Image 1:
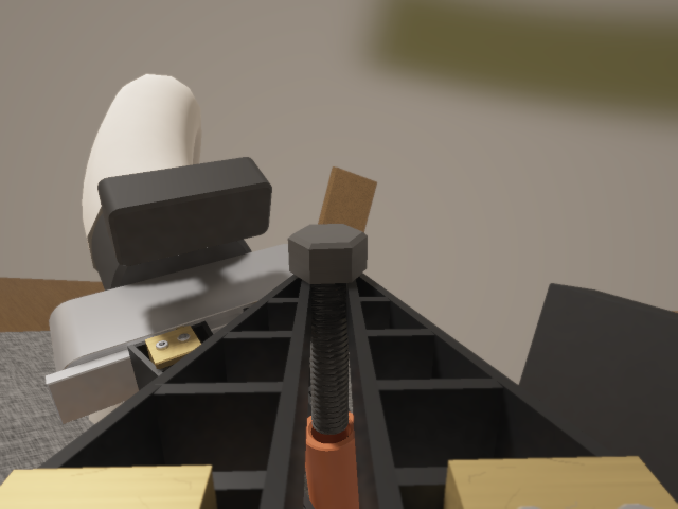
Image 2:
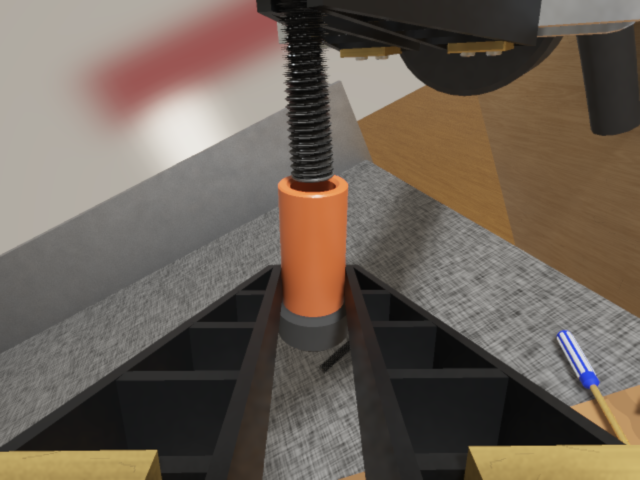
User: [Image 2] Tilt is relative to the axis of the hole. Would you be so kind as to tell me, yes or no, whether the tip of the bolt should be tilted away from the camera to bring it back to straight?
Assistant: Yes
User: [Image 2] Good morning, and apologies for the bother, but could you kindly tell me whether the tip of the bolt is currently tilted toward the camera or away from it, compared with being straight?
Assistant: Toward
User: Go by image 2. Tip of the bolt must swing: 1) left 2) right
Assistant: 1
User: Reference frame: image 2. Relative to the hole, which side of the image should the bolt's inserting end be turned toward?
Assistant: Left
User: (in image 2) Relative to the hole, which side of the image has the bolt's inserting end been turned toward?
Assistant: Right
